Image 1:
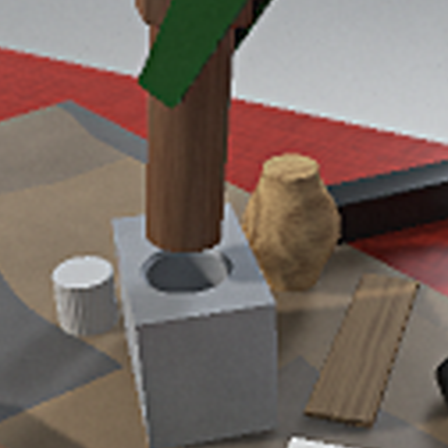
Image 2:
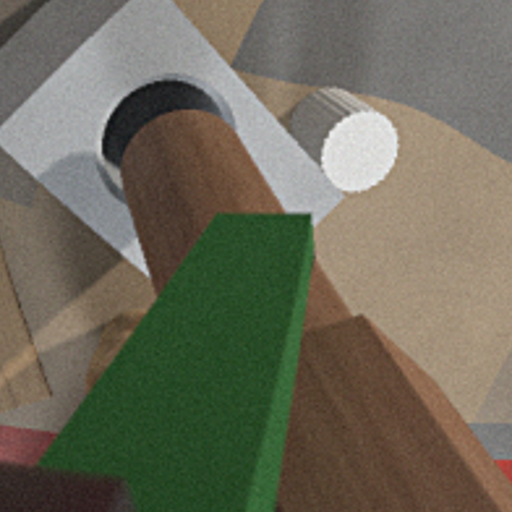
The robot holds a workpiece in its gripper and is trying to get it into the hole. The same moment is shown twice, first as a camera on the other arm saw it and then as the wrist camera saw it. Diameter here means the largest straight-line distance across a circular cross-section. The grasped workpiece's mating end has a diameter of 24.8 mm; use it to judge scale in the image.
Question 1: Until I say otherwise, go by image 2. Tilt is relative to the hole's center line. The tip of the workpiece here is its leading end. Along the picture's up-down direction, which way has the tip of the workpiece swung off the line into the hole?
Upward
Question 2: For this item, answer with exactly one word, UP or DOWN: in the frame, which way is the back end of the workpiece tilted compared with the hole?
DOWN
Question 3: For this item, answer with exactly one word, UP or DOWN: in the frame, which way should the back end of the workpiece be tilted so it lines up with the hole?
UP
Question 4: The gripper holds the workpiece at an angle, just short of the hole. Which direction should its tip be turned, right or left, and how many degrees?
Left, 5 degrees
